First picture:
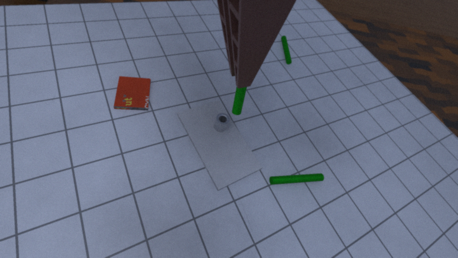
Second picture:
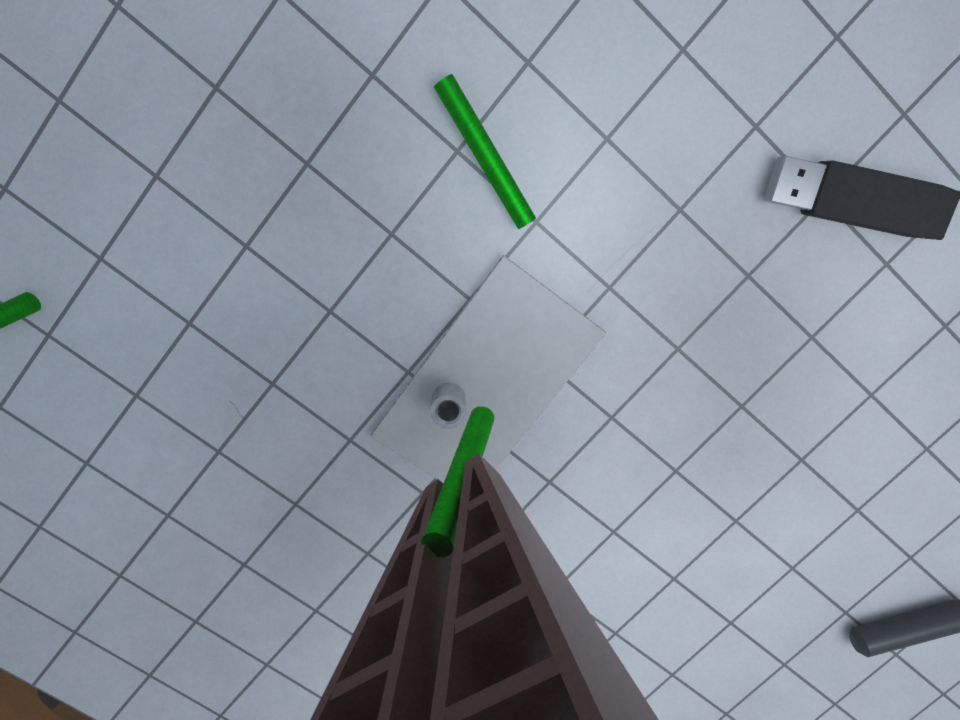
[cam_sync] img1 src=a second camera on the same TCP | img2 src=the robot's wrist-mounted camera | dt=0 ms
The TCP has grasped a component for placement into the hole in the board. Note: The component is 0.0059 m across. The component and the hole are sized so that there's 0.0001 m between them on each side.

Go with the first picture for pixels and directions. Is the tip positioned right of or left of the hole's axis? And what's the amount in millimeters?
right, 6.9 mm
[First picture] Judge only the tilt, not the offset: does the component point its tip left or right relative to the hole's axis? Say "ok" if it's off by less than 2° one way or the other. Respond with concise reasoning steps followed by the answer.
Tip at (236, 112)
10 mm back along its center line: (239, 98)
If it were straight, that would be at (240, 102)
The difference has a component of 2.7 px left
At about 1.69 px/mm, that's 2.7 / 1.69 = 1.6 mm
Its rear end leans asin(1.6 / 10) = 9° that way, so its tip points right
Answer: right
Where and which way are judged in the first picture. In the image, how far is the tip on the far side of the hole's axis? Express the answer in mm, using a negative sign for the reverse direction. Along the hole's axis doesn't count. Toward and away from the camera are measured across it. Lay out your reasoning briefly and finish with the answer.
The first picture: tip at (236, 112), hole at (223, 118)
The second picture: tip at (482, 416), hole at (448, 412)
Let g be the gap along the axis, d the offset away from the first picture's camera, and s the offset to the right in the first picture
s ≈ 6.9 mm
In the first picture it looks 6.6 mm out along the axis: 0.61 g + 0.79 d - 0.03 s = 6.6
In the second picture it looks 8.3 mm across the axis (right is positive): -0.99 d - 0.17 s = 8.3
Solving: g = 23.6 mm, d = -9.6 mm
Answer: -9.6
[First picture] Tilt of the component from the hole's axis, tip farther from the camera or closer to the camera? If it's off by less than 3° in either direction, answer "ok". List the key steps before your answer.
Tip at (236, 112)
10 mm back along its center line: (239, 98)
If it were straight, that would be at (240, 102)
The difference has a component of 3.0 px farther from the camera
At about 1.24 px/mm, that's 3.0 / 1.24 = 2.4 mm
Its rear end leans asin(2.4 / 10) = 14° that way, so its tip points closer to the camera
Answer: closer
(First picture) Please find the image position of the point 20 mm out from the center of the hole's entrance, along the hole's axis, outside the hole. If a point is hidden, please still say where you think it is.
(229, 101)
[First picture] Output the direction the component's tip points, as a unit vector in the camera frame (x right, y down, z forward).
[-0.13, 0.73, 0.67]
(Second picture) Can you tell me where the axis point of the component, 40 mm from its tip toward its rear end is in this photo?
(440, 535)
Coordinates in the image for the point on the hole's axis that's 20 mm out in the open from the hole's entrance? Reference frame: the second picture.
(446, 441)
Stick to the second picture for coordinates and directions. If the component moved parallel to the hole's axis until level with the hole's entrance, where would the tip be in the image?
(479, 385)
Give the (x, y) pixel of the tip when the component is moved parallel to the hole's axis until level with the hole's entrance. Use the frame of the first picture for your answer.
(227, 131)
